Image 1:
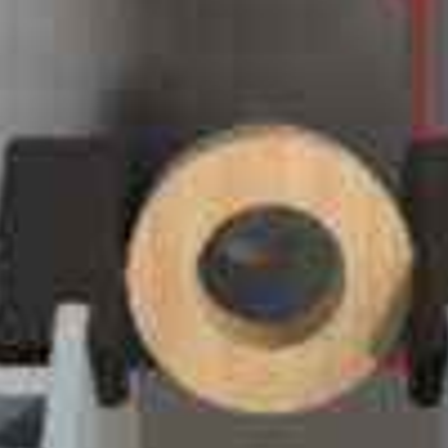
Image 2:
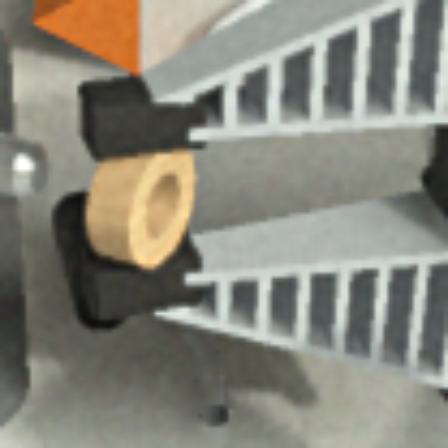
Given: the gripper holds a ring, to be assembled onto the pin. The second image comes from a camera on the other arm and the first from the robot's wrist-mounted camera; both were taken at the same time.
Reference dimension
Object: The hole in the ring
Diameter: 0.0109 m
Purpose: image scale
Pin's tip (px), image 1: [256, 212]
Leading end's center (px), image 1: [266, 255]
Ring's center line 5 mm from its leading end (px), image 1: [269, 269]
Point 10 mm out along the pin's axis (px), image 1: [257, 232]
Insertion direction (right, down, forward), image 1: [-0.02, 0.04, 1.00]
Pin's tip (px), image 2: [40, 174]
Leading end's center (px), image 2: [119, 193]
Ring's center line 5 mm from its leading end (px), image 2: [146, 200]
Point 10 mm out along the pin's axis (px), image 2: [91, 190]
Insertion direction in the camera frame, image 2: [-0.85, -0.27, 0.46]
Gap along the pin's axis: 14.9 mm
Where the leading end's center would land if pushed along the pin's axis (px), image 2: [43, 169]
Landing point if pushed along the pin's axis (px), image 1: [263, 223]
